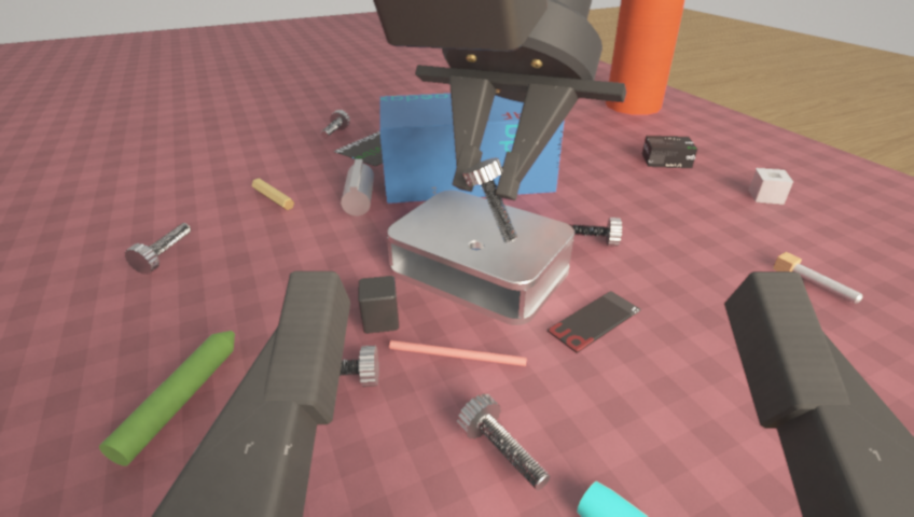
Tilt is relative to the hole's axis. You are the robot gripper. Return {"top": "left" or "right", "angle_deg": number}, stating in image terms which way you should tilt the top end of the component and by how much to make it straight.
{"top": "right", "angle_deg": 23.6}
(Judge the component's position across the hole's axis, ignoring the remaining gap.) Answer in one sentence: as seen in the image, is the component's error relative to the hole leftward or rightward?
Its error is rightward.
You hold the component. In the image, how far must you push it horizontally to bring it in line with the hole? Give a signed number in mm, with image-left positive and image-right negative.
+18.8 mm
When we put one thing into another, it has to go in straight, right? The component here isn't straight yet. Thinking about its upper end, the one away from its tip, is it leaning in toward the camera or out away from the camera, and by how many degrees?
Out away from the camera, 12.5 degrees.
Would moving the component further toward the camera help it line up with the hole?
No
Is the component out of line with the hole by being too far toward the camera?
Yes
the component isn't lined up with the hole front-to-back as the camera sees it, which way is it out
forward, toward the camera
